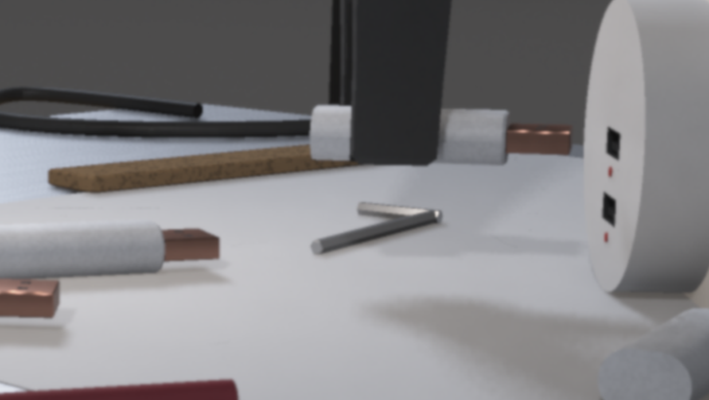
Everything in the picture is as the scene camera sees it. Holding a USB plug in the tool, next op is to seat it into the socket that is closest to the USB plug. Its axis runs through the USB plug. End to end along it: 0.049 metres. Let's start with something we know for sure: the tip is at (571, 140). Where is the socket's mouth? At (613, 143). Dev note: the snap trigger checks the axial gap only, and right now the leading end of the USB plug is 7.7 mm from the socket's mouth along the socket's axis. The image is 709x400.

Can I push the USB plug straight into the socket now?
Not yet. Swing the USB plug's rear end 12 deg closer to the camera, pivoting on its tip. Move the USB plug 1 mm closer to the camera. Then push it straight in.
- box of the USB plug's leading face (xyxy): [569, 124, 573, 155]
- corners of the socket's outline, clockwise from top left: (607, 125), (620, 133), (619, 161), (605, 153)
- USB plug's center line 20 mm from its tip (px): (465, 136)
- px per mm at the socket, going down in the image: 5.3
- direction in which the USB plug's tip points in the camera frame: [0.96, 0.05, -0.26]
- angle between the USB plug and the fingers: 91 deg
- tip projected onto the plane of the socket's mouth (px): (612, 140)
